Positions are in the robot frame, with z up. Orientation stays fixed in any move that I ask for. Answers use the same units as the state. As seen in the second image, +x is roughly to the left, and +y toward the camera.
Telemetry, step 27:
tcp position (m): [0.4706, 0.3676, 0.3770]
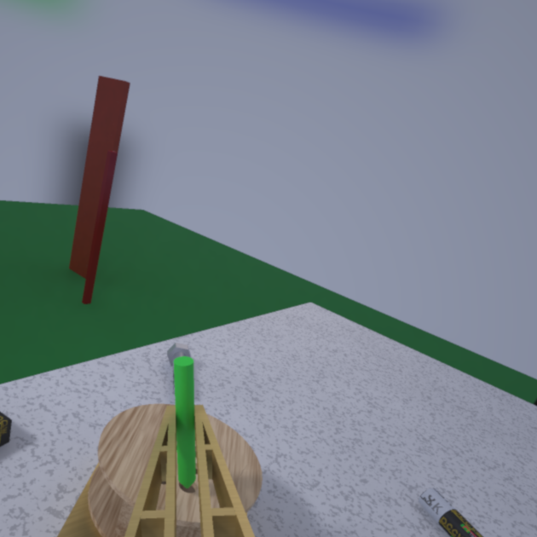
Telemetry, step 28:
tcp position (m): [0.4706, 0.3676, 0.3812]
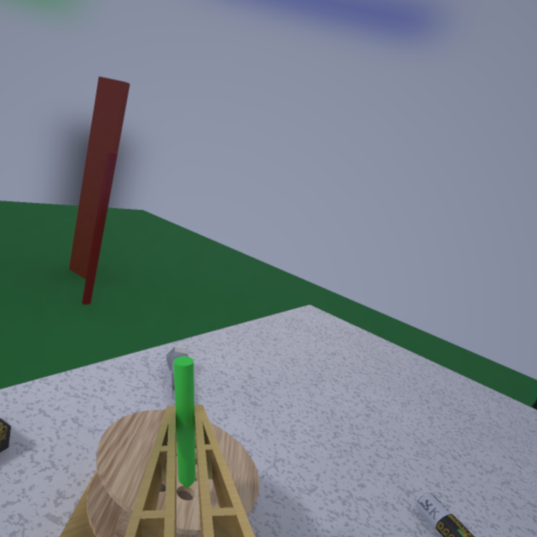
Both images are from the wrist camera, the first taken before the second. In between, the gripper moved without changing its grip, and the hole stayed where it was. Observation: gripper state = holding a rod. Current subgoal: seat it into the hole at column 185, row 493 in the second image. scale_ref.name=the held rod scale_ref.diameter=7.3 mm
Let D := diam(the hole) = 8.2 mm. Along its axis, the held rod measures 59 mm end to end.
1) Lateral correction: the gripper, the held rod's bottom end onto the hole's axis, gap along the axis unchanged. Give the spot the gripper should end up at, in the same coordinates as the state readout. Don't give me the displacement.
[0.4702, 0.3630, 0.3812]
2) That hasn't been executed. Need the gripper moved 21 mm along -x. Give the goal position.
[0.4496, 0.3676, 0.3812]
